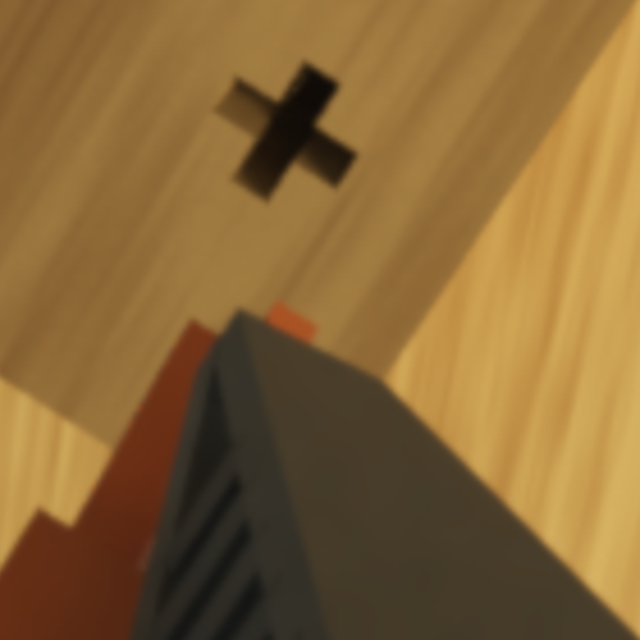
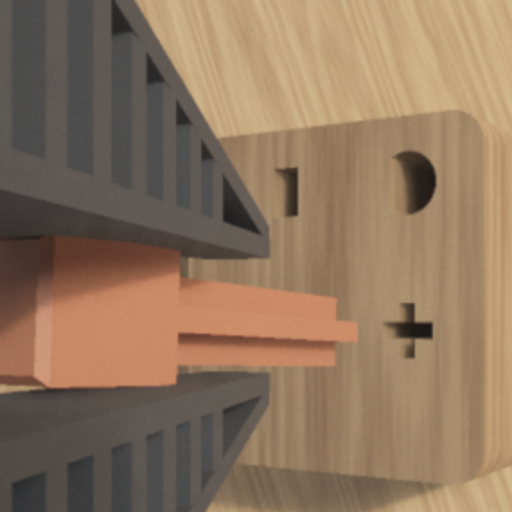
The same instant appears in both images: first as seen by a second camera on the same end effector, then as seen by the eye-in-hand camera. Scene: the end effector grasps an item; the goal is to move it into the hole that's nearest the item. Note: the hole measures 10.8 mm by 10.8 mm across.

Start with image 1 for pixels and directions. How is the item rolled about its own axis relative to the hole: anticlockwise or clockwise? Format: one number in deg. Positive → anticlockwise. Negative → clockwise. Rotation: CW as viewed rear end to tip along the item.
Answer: 0.0
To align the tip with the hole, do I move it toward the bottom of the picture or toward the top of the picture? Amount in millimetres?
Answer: up, 3.4 mm
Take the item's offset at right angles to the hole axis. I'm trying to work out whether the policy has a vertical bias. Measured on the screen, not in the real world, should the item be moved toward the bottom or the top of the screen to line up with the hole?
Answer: Top
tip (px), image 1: (254, 379)
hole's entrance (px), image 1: (285, 132)
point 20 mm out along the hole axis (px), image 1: (226, 211)
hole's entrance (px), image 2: (407, 330)
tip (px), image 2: (329, 332)
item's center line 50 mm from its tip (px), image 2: (113, 316)
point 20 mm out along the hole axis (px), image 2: (357, 332)
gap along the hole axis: 42.1 mm
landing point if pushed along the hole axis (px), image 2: (441, 329)
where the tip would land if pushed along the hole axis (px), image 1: (373, 182)
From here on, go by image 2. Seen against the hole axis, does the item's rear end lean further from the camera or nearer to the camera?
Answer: nearer
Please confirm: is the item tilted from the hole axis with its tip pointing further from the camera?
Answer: yes
